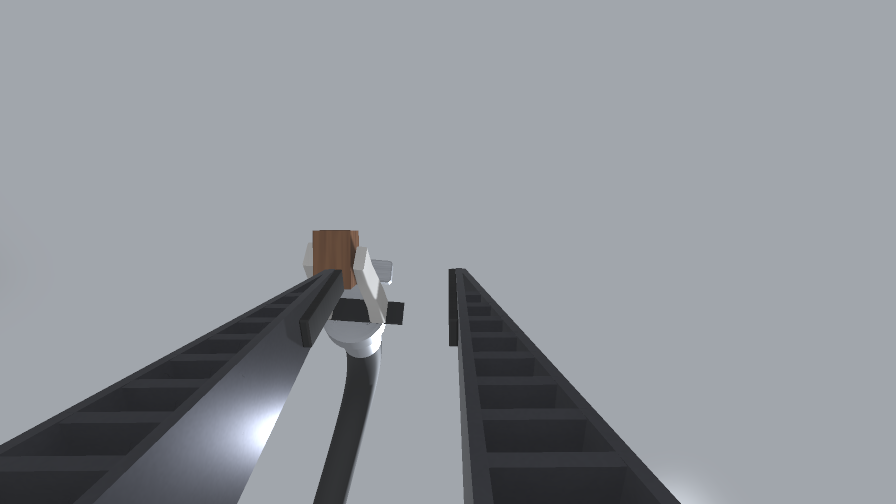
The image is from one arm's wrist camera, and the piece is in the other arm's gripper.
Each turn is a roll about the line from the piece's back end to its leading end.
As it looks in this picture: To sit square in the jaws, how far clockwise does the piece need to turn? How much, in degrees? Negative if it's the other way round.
5
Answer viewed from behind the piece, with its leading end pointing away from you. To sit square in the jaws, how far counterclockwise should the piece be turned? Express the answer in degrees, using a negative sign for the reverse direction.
5
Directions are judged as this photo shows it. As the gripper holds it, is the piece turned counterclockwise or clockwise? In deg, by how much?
counterclockwise, 5 degrees
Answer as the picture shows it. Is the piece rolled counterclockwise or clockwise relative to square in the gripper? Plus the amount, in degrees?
counterclockwise, 5 degrees
